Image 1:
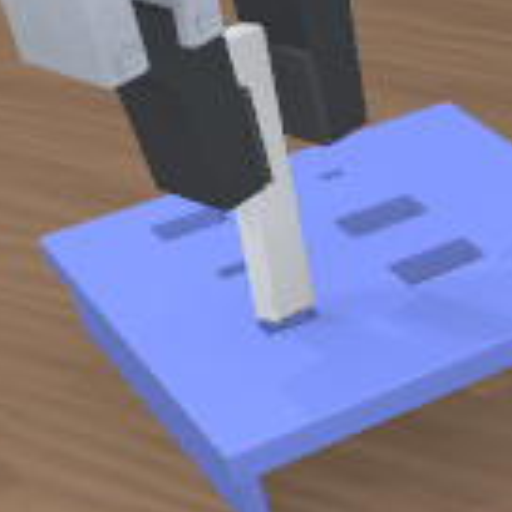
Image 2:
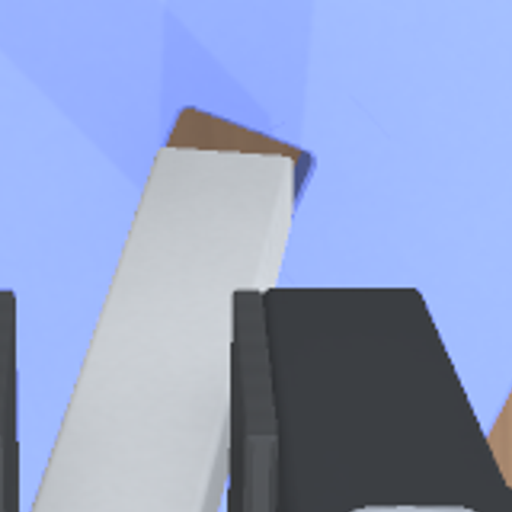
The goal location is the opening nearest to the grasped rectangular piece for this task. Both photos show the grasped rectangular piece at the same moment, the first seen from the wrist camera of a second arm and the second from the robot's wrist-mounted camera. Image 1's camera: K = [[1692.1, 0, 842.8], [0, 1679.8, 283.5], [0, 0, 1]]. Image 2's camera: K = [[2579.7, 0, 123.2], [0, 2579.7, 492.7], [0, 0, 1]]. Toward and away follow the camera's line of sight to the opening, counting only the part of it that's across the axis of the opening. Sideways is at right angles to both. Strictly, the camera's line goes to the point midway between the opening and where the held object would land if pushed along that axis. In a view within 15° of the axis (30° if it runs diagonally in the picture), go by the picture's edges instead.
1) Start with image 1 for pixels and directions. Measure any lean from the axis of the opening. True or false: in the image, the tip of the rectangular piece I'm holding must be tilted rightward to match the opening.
True
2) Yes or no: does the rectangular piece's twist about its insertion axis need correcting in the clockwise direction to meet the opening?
Yes
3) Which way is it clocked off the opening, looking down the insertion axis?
Counterclockwise
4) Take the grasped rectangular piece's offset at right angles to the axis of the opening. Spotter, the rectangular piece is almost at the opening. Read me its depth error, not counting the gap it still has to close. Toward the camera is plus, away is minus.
-1 mm
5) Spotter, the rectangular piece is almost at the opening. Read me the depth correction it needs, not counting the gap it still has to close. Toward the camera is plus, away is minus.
+1 mm
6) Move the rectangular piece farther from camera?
No
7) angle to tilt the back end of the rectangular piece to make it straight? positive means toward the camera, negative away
+8.5°
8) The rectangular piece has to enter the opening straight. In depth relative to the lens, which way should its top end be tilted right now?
Toward the lens
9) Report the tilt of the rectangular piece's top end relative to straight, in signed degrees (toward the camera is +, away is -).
-8.5°
